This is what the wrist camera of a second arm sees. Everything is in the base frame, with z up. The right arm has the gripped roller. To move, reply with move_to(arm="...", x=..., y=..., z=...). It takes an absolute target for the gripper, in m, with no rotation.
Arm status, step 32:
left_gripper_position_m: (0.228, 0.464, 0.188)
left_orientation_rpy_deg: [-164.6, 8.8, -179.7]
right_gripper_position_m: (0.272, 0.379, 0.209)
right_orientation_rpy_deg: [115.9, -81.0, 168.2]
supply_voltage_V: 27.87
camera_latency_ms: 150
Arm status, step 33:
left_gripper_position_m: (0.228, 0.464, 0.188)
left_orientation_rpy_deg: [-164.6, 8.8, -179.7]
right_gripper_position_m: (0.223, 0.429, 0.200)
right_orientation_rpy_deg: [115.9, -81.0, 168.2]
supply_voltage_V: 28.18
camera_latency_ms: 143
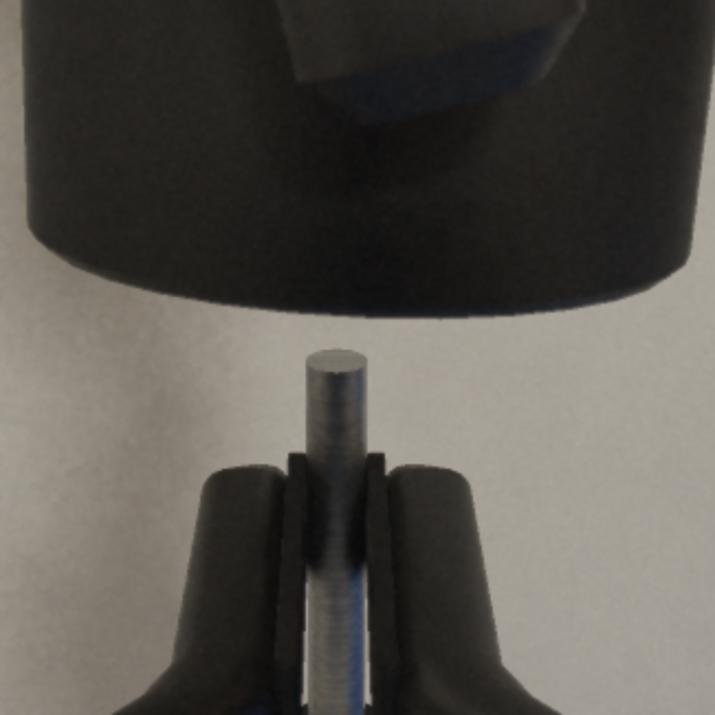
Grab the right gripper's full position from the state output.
(0.223, 0.429, 0.200)

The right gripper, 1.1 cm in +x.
move_to(arm="right", x=0.234, y=0.429, z=0.200)
